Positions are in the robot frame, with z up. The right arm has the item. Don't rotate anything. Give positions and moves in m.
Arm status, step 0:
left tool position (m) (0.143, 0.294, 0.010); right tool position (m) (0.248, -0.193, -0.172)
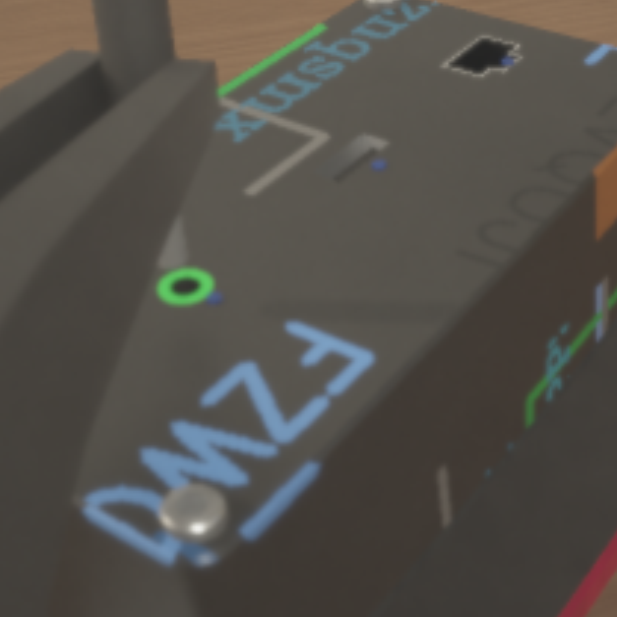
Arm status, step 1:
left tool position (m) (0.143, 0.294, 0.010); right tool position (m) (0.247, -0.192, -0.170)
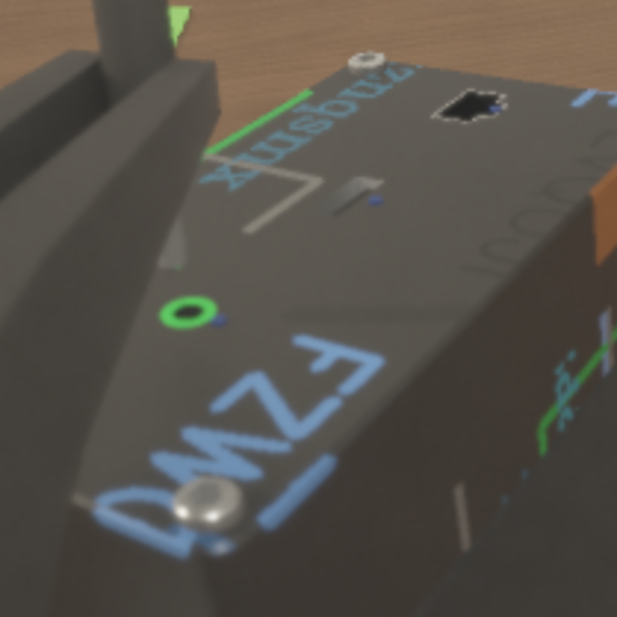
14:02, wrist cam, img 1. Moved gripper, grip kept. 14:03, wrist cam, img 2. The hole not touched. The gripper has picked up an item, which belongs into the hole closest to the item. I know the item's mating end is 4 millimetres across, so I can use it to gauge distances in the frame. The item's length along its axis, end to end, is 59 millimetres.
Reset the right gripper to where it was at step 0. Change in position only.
(0.001, -0.001, -0.002)

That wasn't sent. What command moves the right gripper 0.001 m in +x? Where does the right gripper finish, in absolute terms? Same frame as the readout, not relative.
(0.248, -0.192, -0.170)
